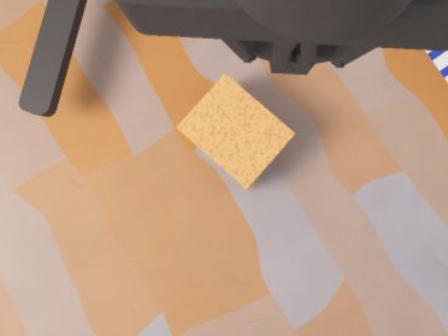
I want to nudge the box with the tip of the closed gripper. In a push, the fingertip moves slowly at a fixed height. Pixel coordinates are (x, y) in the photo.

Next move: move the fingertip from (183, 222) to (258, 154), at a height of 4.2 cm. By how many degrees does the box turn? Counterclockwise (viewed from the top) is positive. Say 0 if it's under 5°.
38
